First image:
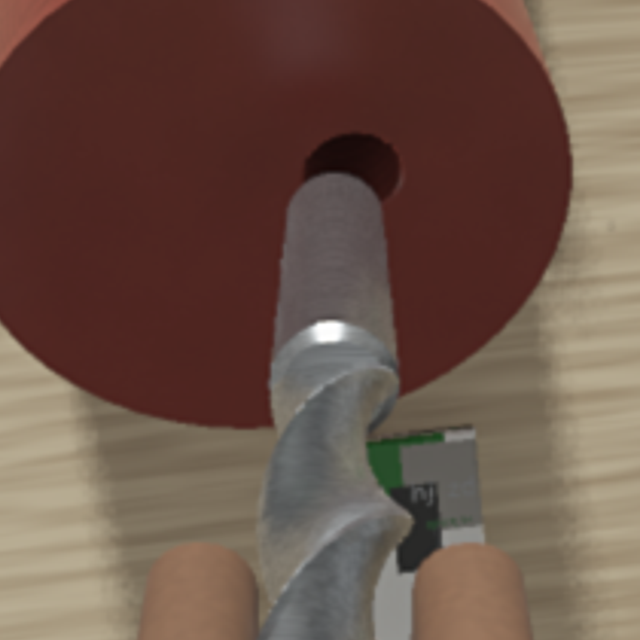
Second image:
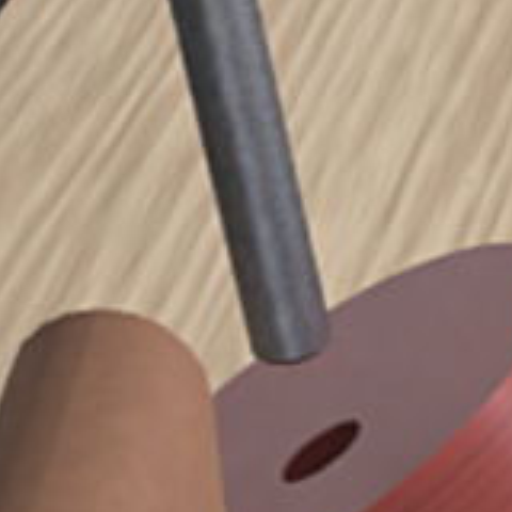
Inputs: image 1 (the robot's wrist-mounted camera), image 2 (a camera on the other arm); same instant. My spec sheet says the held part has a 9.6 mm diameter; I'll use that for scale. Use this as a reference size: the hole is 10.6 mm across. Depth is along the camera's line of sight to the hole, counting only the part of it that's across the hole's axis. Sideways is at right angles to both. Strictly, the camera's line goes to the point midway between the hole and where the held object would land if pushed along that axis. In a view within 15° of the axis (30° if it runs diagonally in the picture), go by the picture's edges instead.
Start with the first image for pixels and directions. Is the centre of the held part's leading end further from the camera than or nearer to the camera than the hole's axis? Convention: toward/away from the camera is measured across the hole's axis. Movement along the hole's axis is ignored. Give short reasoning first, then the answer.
The first image: leading end at (334, 217), hole at (352, 175)
The second image: leading end at (293, 350), hole at (320, 451)
Let g be the gap along the axis, d the offset away from the first image's camera, and s the offset to the right in the first image
s ≈ -2.5 mm
In the first image it looks 3.9 mm out along the axis: 0.6 g + 0.8 d + 0.01 s = 3.9
In the second image it looks 11.2 mm out along the axis: 0.94 g + 0.15 d - 0.3 s = 11.2
Solving: g = 11.7 mm, d = -3.9 mm
Final answer: nearer
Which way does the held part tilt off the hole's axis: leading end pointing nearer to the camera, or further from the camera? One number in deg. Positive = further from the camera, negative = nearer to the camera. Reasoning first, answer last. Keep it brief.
If it were straight, the held part would be seen about 38° from end-on
It's seen about 15° from end-on
Its back end leans 38 - 15 = 23° nearer to the camera, so its leading end points further from the camera
Final answer: +23
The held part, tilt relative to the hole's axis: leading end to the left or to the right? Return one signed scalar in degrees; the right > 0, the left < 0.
+2
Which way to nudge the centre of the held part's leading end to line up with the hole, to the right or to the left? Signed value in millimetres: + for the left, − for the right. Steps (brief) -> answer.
Leading end at (334, 217), hole at (352, 175)
Gap along the axis ≈ 11.7 mm
Pushed straight in, it lands at (324, 151)
Its miss has a component of 23.9 px to the left
Scale that way ≈ 9.39 px/mm
Offset = 23.9 / 9.39 = 2.5 mm
Final answer: -2.5
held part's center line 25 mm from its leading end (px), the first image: (334, 291)
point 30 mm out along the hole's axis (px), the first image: (385, 361)
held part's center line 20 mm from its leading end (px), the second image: (257, 191)
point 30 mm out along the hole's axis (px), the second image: (168, 250)
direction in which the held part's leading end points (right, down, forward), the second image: [0.14, 0.88, 0.45]
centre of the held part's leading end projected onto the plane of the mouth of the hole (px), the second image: (350, 426)
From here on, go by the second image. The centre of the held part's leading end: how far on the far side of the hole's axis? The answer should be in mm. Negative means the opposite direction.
+0.7
